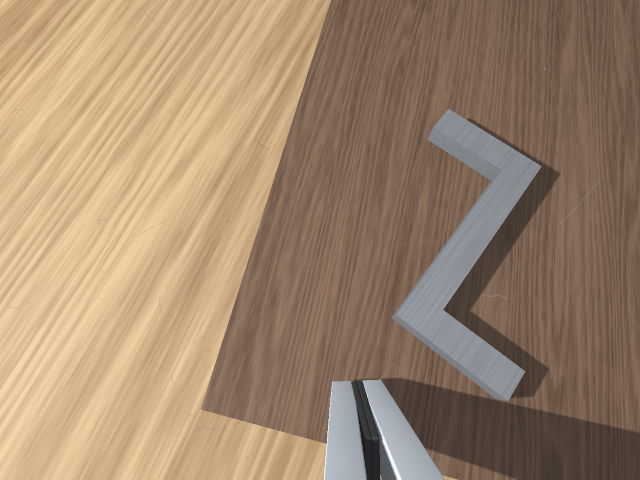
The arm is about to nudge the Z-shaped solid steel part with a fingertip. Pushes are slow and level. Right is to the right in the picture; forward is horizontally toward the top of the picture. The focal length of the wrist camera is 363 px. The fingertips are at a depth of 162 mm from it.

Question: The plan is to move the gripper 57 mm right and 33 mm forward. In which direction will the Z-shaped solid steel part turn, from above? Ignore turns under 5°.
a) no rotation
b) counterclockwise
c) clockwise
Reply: b
